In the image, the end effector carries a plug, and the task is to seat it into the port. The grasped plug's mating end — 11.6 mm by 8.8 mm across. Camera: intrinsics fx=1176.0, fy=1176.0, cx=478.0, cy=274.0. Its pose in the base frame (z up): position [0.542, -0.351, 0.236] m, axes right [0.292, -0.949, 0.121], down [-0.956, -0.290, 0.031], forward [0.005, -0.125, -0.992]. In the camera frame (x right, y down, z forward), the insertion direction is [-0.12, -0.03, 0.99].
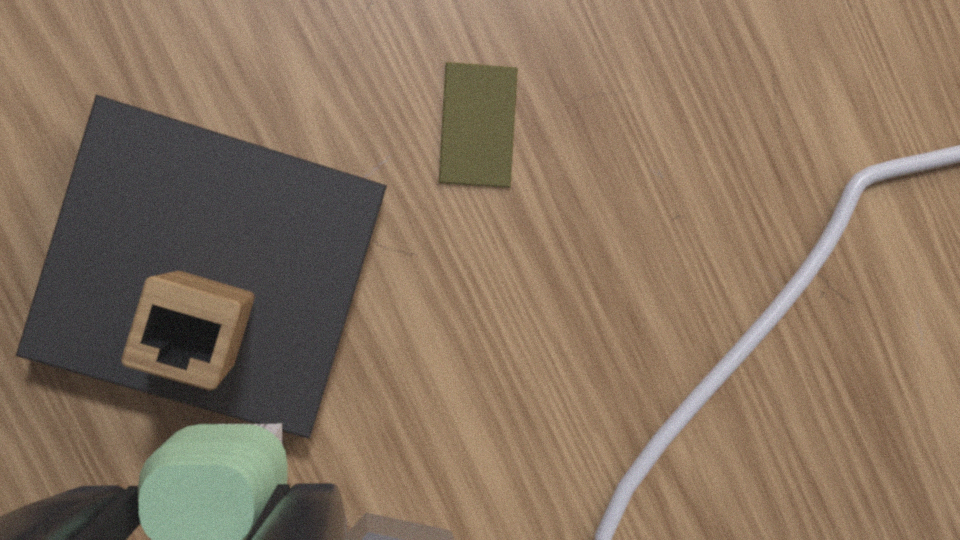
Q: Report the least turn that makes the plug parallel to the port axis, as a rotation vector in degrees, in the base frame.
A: [4, 4, 0]
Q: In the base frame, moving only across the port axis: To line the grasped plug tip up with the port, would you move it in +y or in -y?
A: +y
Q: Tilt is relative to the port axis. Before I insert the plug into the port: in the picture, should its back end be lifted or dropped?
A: Lifted
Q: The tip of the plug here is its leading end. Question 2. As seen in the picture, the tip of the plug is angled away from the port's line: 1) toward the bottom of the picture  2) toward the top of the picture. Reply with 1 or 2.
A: 2
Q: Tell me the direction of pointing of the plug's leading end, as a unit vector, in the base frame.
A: [0.08, -0.08, -0.99]
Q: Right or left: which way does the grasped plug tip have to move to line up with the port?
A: Left
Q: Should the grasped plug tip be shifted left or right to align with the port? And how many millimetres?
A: Left, 11.8 mm
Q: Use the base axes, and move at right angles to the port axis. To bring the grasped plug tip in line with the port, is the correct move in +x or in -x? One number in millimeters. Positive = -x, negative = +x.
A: -11.1
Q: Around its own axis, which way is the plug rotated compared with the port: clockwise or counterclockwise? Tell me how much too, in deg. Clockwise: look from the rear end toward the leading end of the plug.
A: Counterclockwise, 18°
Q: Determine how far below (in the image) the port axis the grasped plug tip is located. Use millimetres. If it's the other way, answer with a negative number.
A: +15.3
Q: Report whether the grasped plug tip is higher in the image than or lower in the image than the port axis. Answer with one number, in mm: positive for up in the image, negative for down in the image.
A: -15.3
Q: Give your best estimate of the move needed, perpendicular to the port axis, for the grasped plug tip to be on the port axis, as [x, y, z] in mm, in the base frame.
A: [11.1, 15.7, 0.0]
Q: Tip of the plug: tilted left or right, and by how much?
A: Right by 6°
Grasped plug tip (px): (243, 445)
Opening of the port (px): (181, 333)
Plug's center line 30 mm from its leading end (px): (202, 499)
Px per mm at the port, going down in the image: 6.0
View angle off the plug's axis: 16°
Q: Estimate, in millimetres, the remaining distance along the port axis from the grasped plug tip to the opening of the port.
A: Hard to tell when looking along the axis: probably 7 to 28 mm. A look from the side would help.
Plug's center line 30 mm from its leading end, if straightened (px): (225, 487)
